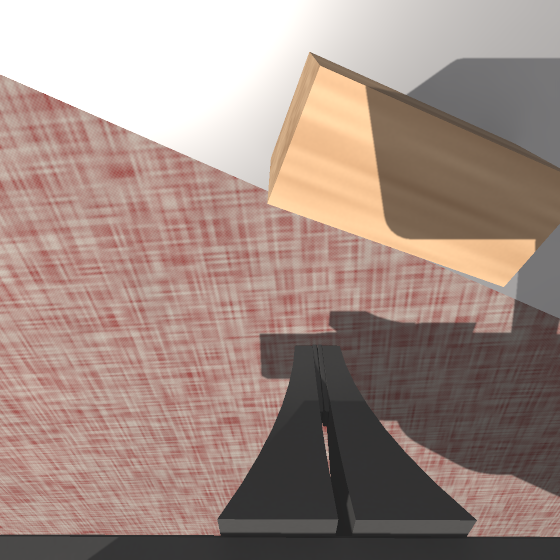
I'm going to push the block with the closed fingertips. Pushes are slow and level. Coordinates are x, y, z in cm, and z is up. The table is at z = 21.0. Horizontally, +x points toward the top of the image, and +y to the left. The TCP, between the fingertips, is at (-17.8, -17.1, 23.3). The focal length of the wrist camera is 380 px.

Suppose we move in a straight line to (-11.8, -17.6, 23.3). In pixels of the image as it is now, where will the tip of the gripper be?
(361, 138)

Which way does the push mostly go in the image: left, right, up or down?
up

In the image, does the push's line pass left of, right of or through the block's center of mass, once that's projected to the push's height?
Left of it

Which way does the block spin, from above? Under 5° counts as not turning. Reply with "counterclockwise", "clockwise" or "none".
clockwise

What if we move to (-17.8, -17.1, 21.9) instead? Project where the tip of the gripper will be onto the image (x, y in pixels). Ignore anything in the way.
(313, 320)

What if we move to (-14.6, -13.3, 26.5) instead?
(120, 355)

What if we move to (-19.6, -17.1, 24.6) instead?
(316, 429)

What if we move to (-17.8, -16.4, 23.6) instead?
(292, 357)

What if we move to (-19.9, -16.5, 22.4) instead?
(293, 377)

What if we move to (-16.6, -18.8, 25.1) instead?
(402, 373)
